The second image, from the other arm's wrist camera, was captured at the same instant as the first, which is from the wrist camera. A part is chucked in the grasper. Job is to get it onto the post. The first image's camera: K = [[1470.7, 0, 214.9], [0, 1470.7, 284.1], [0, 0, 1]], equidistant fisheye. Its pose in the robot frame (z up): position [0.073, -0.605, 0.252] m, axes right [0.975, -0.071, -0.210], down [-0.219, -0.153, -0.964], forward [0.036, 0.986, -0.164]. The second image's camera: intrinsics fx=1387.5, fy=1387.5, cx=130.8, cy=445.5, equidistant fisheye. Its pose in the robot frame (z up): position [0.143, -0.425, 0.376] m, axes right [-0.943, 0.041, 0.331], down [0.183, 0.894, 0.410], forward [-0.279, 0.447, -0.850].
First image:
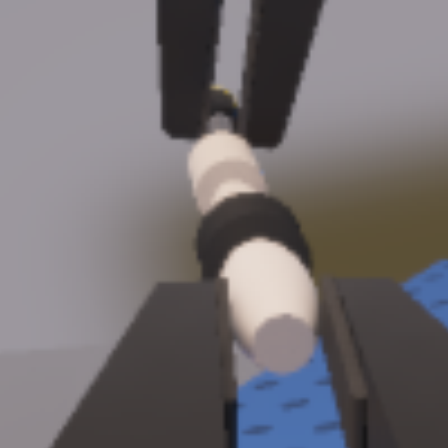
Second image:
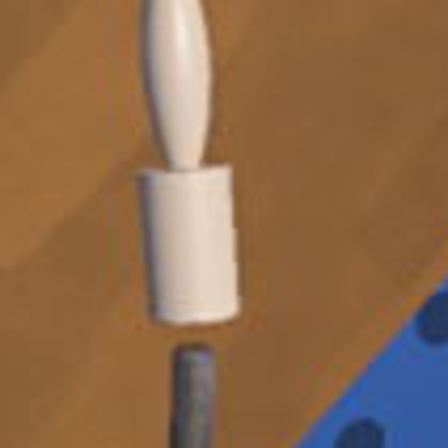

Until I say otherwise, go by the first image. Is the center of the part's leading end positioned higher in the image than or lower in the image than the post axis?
lower
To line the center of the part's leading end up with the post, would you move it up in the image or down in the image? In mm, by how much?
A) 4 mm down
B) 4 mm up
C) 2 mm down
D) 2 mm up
D
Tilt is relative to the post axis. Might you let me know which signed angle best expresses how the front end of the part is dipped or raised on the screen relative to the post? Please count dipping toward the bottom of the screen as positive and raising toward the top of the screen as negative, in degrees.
-8°
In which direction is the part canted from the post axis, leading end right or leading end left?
left
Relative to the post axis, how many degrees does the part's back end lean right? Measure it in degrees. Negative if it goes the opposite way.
5
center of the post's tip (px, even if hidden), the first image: (221, 152)
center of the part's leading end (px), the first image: (221, 164)
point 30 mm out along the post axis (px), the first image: (223, 173)
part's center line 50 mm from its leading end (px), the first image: (254, 259)
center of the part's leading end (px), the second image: (193, 315)
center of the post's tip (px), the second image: (193, 347)
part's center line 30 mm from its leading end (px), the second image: (175, 64)
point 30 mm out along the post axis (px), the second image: (202, 98)
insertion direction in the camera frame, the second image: [-0.02, 0.91, 0.41]
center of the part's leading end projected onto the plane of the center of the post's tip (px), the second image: (192, 342)
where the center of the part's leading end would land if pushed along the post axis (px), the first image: (221, 161)
